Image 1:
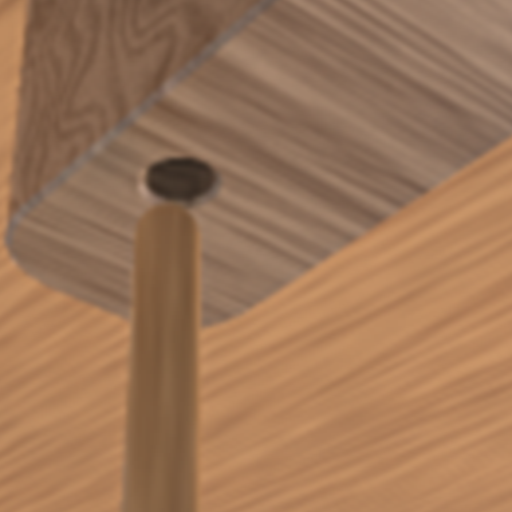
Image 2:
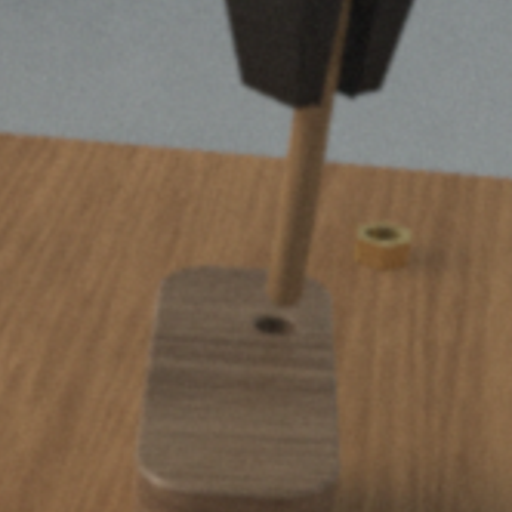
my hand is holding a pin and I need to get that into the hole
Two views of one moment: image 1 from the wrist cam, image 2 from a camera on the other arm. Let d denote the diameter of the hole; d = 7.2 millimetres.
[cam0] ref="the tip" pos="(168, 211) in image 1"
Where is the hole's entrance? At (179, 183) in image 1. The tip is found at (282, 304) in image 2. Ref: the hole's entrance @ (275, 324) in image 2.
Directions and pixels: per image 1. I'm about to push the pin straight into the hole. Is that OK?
Not yet. Swing the pin's tail end 4.4 deg away from the camera, pivoting on its tip. Shift the pin 1.2 mm right. Then push it straight in.
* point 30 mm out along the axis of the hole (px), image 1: (188, 475)
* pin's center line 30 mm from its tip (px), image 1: (160, 502)
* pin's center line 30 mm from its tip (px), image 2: (308, 143)
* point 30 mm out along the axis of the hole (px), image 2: (287, 159)
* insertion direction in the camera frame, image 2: [-0.05, 0.88, 0.47]
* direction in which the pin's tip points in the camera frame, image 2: [-0.12, 0.86, 0.50]
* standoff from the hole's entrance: 3.3 mm
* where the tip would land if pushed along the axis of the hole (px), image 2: (281, 322)
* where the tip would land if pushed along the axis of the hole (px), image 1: (167, 184)
